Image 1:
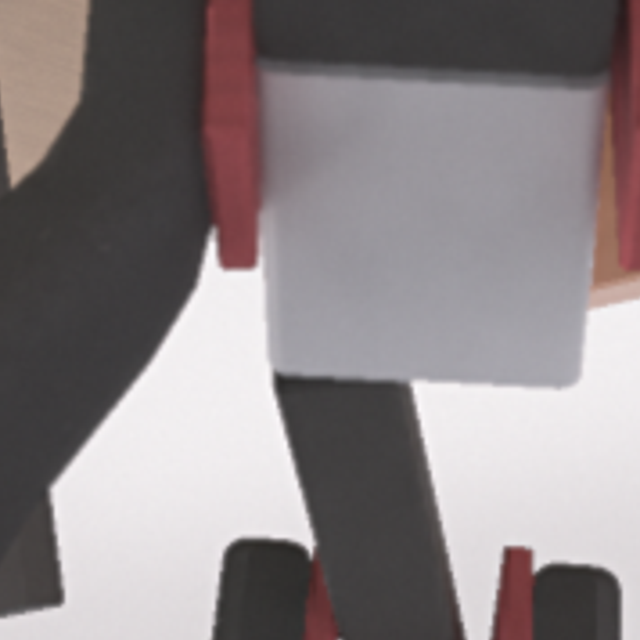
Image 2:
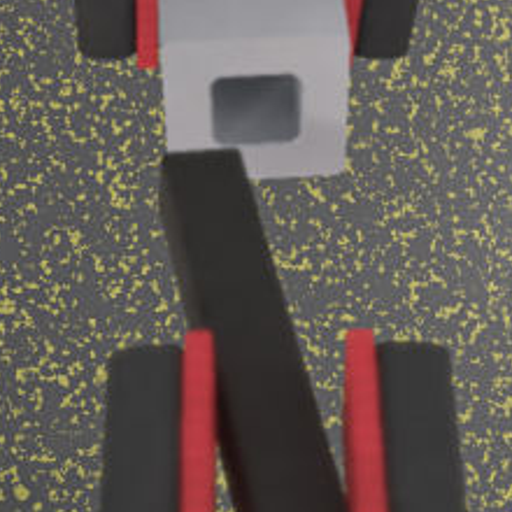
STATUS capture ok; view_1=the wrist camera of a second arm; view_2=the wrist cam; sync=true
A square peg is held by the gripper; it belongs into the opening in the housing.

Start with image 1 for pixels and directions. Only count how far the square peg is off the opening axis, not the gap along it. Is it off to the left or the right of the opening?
left
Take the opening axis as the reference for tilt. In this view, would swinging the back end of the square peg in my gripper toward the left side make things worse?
No
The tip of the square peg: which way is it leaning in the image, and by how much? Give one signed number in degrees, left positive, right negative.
9°
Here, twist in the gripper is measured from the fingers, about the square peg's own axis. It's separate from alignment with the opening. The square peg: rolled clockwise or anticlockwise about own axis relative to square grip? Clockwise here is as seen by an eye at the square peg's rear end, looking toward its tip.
clockwise
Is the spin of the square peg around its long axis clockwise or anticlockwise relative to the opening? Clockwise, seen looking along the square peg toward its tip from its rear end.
clockwise
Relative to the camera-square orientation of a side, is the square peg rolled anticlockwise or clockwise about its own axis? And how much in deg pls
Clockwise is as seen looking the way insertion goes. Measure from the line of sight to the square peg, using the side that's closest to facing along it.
anticlockwise, 9 degrees
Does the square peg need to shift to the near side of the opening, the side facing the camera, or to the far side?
near
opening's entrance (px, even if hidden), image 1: (431, 261)
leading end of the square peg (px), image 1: (331, 334)
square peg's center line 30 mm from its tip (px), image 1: (397, 606)
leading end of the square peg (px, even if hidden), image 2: (198, 177)
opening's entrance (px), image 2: (256, 111)
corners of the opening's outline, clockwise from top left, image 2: (210, 78), (301, 74), (300, 143), (213, 147)
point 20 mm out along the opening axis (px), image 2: (268, 252)
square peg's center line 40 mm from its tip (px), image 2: (286, 496)
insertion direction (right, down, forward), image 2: [-0.07, -0.79, 0.61]
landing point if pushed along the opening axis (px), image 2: (195, 120)
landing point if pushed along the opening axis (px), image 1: (330, 245)
